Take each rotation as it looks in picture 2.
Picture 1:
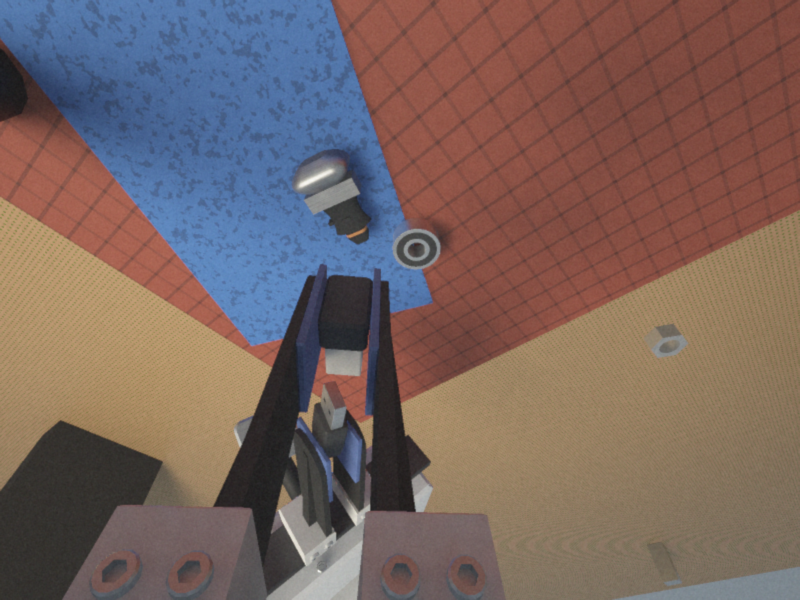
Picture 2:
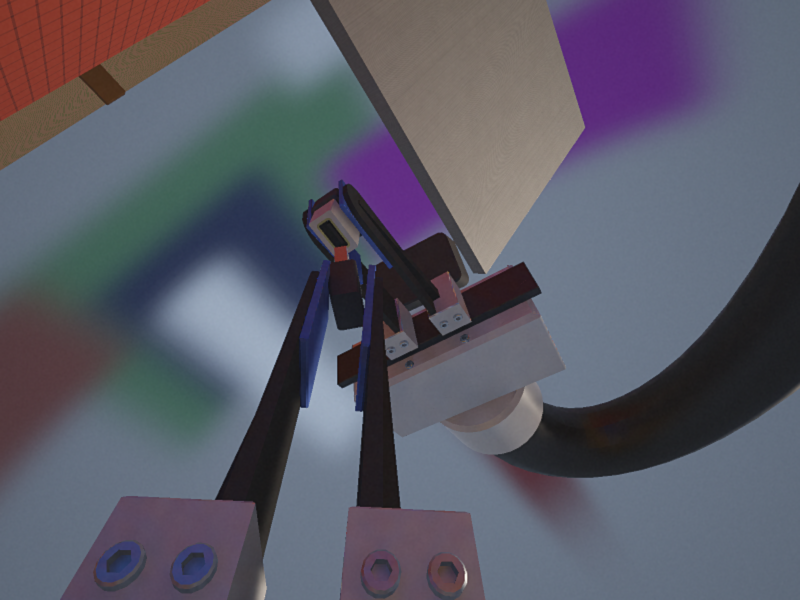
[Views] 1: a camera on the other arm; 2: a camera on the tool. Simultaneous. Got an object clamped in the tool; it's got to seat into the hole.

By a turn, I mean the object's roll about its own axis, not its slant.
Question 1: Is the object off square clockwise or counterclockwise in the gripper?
counterclockwise

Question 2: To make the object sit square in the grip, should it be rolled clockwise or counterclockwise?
clockwise
